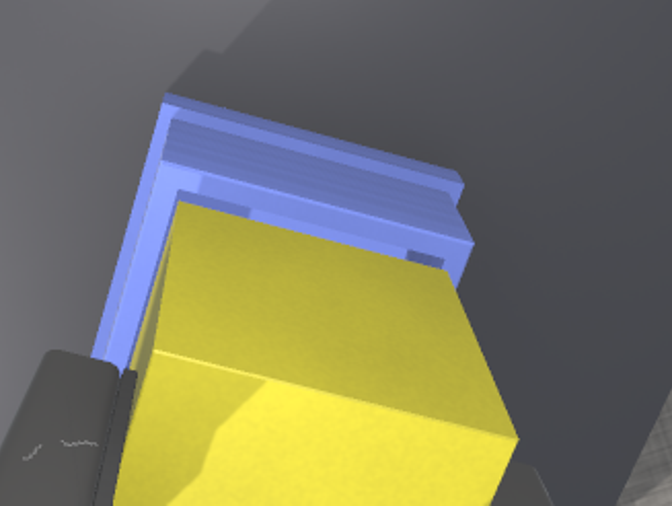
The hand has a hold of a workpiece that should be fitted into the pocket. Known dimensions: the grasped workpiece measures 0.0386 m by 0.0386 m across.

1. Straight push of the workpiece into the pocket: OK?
Yes. It's lined up and straight, so slide it straight in.
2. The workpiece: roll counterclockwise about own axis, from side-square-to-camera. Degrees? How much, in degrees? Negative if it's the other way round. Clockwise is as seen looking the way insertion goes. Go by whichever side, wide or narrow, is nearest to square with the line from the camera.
-19
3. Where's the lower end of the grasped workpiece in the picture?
[274, 352]
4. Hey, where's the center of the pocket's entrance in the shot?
[273, 341]
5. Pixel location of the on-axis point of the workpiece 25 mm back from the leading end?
[281, 493]
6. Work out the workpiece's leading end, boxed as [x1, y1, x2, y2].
[110, 199, 446, 491]
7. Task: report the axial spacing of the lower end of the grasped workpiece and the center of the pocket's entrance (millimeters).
2.5 mm
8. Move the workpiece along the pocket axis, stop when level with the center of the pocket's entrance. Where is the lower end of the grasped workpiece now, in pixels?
[273, 342]
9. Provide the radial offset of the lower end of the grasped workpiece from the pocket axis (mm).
0.1 mm
